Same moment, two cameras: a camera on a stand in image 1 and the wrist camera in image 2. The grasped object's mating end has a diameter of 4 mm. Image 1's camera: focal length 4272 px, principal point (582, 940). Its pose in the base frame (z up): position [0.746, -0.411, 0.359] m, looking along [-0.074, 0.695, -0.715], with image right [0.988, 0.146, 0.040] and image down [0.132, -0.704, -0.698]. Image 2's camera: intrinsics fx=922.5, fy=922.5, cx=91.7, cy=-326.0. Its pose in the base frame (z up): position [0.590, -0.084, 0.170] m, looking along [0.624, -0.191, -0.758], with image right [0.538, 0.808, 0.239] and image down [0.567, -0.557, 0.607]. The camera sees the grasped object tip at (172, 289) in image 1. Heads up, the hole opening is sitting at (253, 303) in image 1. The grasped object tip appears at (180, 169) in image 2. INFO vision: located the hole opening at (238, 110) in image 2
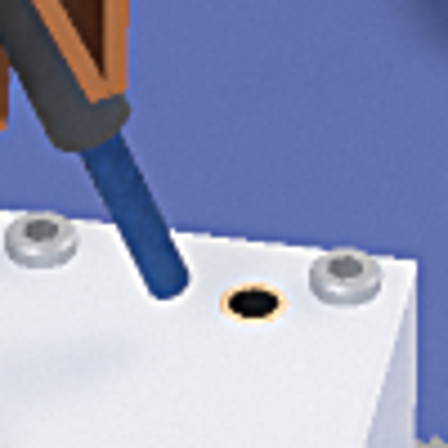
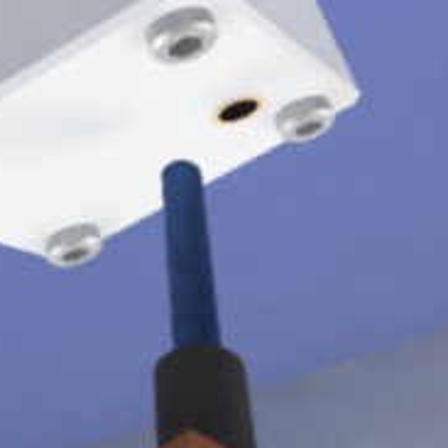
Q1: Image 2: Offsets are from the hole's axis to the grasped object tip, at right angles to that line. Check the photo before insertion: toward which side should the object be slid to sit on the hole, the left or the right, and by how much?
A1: The right, 7.3 mm

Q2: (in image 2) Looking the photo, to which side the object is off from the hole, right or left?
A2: Left

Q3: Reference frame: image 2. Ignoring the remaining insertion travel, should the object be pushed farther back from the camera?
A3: Yes.

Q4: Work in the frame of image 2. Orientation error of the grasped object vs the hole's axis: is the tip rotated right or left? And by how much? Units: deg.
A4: right, 10 degrees

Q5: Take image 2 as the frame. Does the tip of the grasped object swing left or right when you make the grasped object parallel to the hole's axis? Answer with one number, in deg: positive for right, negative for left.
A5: -10

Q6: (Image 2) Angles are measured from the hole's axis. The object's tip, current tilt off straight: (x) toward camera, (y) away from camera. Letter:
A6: y

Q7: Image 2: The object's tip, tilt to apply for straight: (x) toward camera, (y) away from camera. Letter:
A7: x
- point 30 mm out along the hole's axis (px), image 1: (248, 11)
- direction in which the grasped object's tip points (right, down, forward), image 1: [0.31, 0.66, 0.68]
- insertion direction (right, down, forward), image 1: [-0.04, 0.70, 0.72]
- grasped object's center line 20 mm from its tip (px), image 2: (202, 401)
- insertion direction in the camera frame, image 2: [-0.24, -0.61, 0.76]
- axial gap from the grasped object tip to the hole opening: 4.8 mm
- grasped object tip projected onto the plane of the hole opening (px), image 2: (165, 120)
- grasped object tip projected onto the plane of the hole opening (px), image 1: (174, 334)

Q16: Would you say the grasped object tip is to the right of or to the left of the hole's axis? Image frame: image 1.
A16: left

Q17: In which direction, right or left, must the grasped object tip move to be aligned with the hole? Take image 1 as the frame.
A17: right
